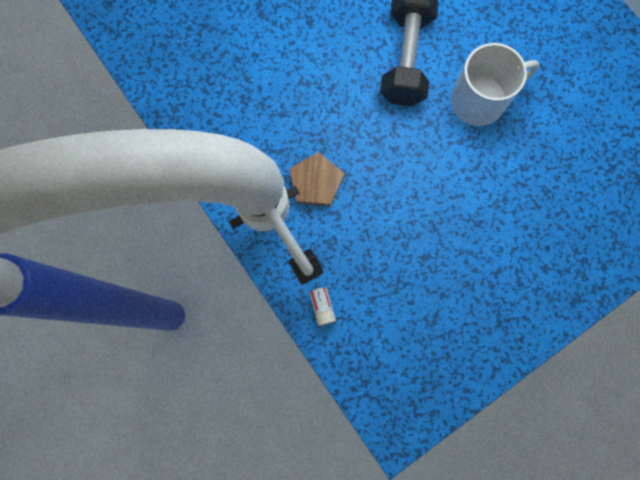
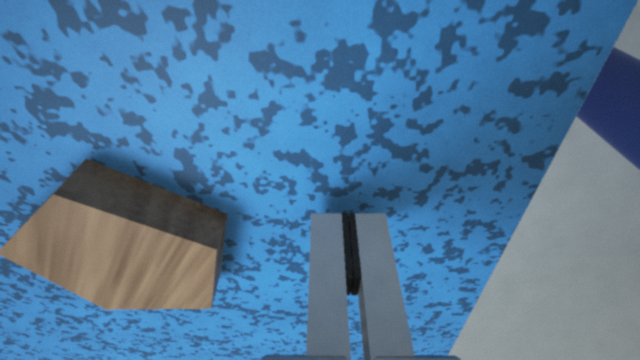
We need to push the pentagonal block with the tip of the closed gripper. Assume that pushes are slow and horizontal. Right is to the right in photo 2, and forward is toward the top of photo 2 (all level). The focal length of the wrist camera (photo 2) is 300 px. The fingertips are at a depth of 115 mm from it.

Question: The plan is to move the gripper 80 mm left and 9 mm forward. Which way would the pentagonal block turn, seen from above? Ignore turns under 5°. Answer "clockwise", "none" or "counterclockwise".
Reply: counterclockwise

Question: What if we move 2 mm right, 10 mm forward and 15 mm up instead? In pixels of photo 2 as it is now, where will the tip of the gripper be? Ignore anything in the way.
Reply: (357, 241)

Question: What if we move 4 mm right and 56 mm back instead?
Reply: (348, 292)

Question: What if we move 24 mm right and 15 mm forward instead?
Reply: (418, 196)
